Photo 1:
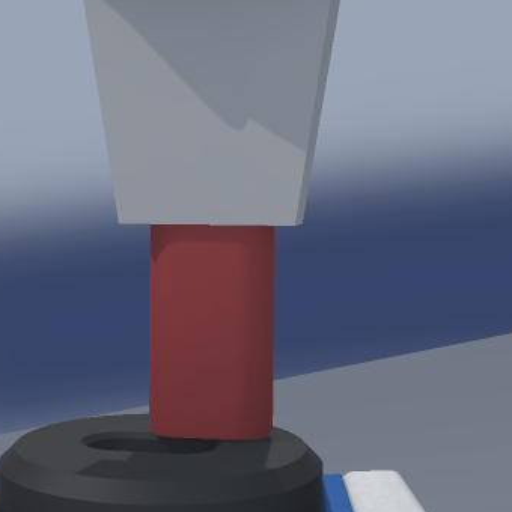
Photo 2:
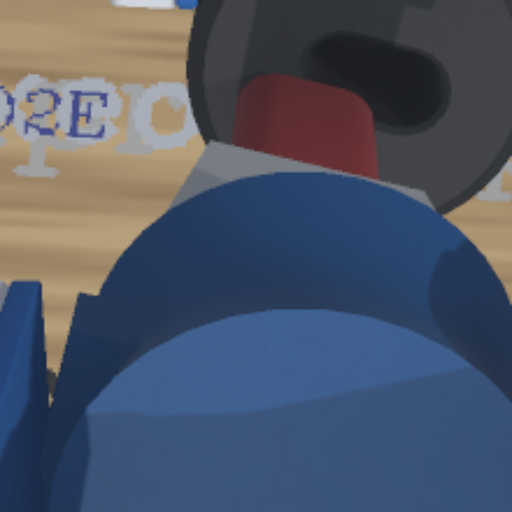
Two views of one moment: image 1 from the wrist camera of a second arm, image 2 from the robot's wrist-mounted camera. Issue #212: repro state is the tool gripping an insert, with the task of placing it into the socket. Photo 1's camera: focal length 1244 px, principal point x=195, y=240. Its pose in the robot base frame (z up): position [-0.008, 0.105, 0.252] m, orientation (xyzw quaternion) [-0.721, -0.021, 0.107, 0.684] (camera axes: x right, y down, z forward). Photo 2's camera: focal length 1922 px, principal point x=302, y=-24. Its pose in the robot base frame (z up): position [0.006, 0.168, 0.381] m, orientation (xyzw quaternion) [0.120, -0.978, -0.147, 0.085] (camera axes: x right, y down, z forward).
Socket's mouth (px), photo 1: x=151, y=442
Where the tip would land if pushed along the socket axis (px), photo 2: x=304, y=113
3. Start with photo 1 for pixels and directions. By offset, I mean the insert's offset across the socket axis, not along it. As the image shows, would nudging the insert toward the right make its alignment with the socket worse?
Yes
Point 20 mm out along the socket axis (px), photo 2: x=382, y=170
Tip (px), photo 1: x=210, y=432
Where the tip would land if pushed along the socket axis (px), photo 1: x=210, y=435
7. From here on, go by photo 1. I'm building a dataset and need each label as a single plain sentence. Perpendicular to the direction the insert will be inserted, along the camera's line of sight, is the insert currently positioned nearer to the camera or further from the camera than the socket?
It is positioned further from the camera.
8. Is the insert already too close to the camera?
No
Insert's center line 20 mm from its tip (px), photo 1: x=212, y=227
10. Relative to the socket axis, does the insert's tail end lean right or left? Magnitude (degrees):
0.1° left
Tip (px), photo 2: x=304, y=114
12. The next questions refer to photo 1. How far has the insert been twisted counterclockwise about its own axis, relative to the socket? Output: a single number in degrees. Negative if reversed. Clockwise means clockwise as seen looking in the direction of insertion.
0.6
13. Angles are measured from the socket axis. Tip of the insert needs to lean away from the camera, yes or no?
Yes
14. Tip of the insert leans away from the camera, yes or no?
No
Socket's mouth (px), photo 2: x=373, y=83
